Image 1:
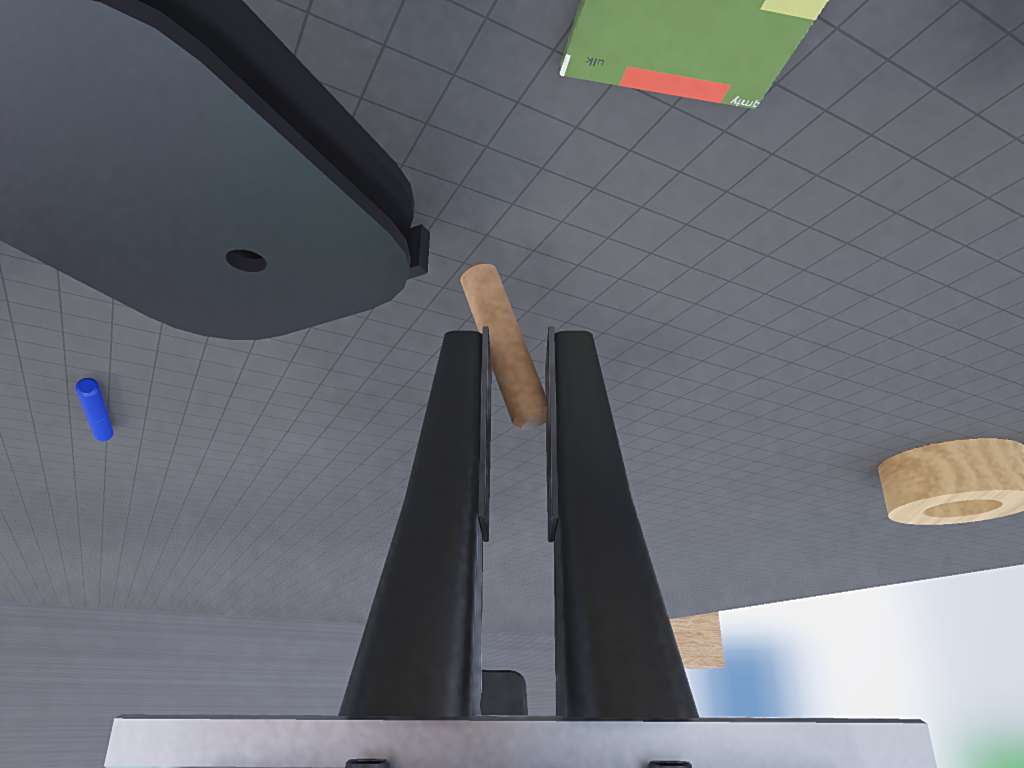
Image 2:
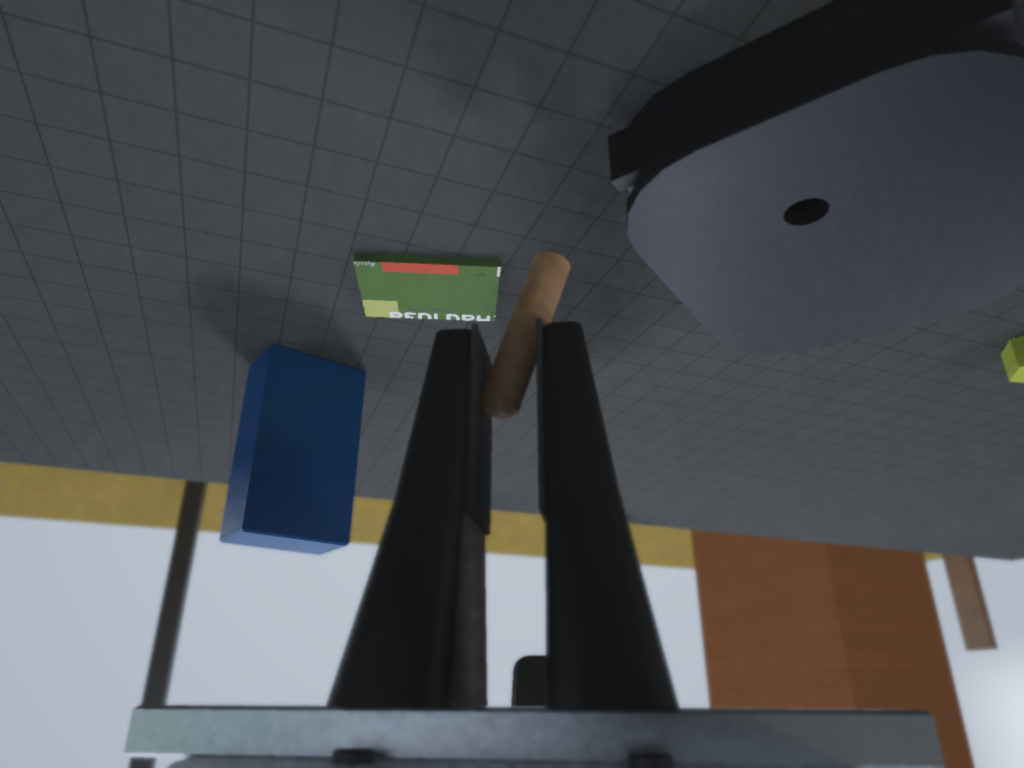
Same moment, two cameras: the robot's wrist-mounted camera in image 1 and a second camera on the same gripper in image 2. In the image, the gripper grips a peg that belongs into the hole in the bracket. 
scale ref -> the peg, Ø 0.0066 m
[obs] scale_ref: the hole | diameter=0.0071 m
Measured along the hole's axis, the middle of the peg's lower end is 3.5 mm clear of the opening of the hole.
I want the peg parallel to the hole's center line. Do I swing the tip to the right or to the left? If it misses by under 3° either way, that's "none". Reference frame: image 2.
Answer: left

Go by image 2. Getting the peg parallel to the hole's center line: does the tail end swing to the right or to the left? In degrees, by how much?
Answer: right, 19°
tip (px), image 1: [476, 270]
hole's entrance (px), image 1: [246, 261]
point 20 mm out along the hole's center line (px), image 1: [227, 360]
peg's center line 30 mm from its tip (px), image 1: [534, 422]
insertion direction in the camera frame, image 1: [0.01, -0.91, 0.41]
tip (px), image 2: [554, 257]
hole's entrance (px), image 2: [806, 212]
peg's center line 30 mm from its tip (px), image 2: [496, 412]
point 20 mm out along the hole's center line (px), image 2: [829, 318]
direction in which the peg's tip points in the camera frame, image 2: [0.33, -0.88, 0.36]
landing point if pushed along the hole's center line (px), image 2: [553, 240]
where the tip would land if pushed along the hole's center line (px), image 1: [477, 253]

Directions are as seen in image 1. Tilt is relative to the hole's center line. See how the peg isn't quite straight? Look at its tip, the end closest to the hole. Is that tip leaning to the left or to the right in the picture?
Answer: Left

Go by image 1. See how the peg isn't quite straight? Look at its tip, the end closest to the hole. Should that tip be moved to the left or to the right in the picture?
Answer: Right
